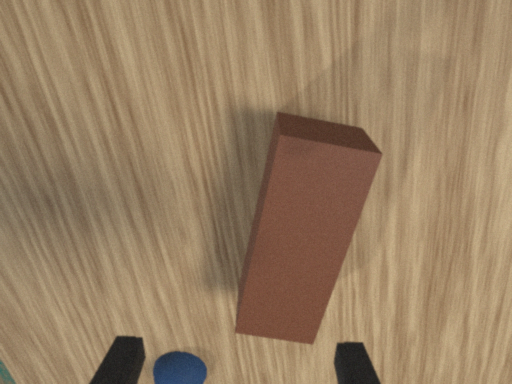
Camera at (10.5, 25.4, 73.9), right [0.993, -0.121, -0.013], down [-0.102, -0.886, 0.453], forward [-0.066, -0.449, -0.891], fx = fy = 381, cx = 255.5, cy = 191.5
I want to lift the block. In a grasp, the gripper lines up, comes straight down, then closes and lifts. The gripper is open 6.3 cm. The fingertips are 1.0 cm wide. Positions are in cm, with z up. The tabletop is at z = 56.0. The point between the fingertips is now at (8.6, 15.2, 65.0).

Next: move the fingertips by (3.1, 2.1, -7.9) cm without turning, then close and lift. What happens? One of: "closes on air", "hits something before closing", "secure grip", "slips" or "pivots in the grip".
secure grip

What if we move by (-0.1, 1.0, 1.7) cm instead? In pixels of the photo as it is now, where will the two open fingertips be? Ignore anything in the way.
(115, 369) and (340, 375)

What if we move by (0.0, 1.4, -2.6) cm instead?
(154, 263) and (321, 268)

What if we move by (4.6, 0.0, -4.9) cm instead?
(277, 248) and (421, 251)
